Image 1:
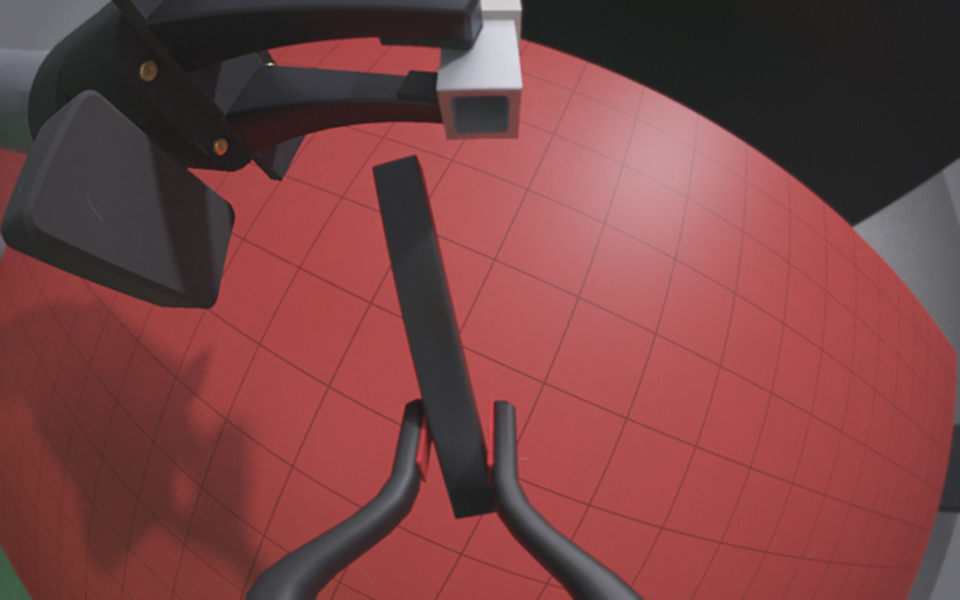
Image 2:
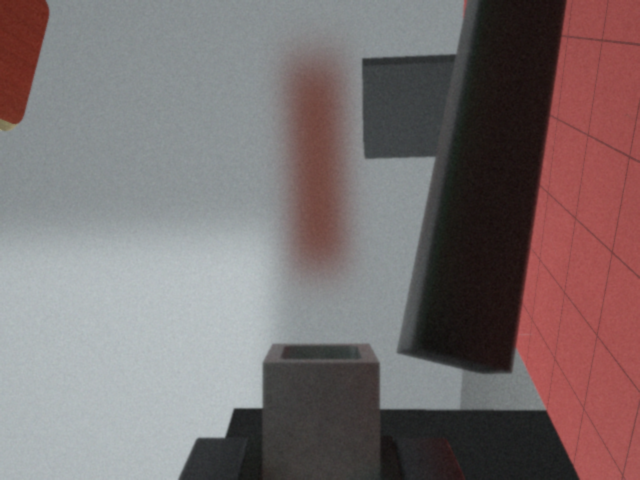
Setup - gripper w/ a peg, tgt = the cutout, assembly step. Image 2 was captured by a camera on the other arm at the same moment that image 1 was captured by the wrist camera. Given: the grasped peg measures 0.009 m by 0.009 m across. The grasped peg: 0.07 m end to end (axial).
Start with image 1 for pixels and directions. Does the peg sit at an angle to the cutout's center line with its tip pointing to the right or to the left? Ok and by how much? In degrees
Left, 15 degrees
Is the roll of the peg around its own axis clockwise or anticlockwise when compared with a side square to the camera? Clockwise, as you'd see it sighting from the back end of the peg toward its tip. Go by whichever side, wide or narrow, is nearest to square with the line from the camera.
Anticlockwise
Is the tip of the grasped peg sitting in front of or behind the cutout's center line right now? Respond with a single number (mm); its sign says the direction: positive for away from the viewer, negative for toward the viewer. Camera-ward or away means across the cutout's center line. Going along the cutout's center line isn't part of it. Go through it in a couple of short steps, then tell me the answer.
Image 1: tip at (398, 168), cutout at (480, 115)
Image 2: tip at (449, 362), cutout at (320, 352)
Let g be the gap along the axis, d the offset away from image 1's camera, and s the offset to the right in image 1
s ≈ -14.4 mm
In image 1 it looks 10.1 mm out along the axis: 0.73 g + 0.67 d + 0.1 s = 10.1
In image 2 it looks 12.1 mm across the axis (right is positive): 0.98 d + 0.18 s = 12.1
Solving: g = 2.0 mm, d = 15.0 mm
Final answer: 15.0
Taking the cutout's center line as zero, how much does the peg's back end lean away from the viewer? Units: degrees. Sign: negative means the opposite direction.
11
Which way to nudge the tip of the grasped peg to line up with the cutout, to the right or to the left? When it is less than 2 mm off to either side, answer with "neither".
Right
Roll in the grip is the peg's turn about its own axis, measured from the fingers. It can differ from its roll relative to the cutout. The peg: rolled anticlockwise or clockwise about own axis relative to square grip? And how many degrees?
Clockwise, 2 degrees
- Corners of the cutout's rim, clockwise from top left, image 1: (449, 96), (510, 95), (508, 132), (455, 133)
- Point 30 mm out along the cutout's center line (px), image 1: (481, 283)
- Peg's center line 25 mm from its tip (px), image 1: (424, 290)
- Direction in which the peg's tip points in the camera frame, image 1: [-0.22, -0.97, 0.02]
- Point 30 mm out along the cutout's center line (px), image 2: (320, 113)
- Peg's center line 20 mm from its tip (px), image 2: (483, 168)
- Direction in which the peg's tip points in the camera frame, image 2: [-0.23, 0.94, -0.24]
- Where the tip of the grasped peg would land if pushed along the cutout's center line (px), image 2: (449, 384)
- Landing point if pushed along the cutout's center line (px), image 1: (399, 160)
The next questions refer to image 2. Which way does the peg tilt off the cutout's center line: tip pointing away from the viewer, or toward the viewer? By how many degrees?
Toward, 14 degrees
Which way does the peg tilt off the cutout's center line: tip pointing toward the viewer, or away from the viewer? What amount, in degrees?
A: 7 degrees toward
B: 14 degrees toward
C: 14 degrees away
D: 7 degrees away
B
